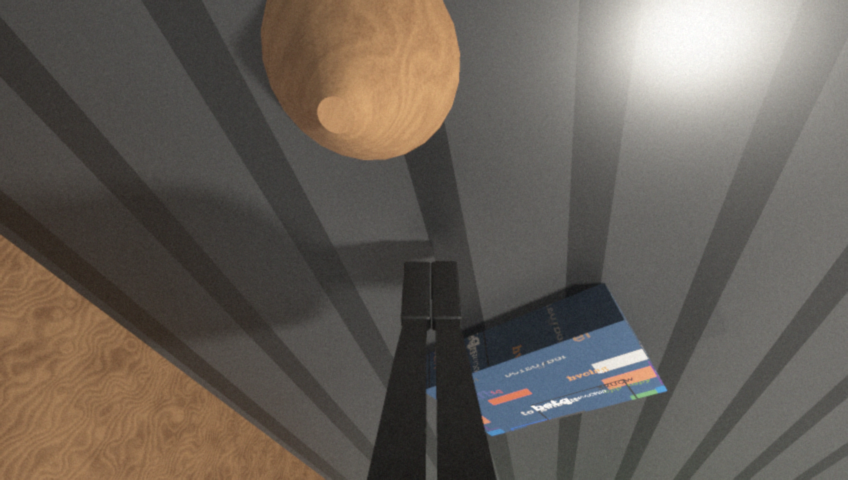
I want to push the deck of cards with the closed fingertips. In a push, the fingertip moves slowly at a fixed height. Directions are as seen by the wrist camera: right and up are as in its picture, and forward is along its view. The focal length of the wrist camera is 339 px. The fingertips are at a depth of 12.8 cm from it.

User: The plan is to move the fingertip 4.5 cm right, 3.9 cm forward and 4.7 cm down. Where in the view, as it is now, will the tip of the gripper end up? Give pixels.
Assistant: (520, 357)

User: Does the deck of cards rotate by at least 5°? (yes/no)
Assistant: no

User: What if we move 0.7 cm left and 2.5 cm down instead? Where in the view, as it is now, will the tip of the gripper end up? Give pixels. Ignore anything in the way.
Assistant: (413, 335)

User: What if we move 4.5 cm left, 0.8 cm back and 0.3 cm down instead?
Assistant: (303, 277)

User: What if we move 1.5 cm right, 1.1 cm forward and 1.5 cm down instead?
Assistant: (466, 303)

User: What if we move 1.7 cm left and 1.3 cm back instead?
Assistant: (381, 271)
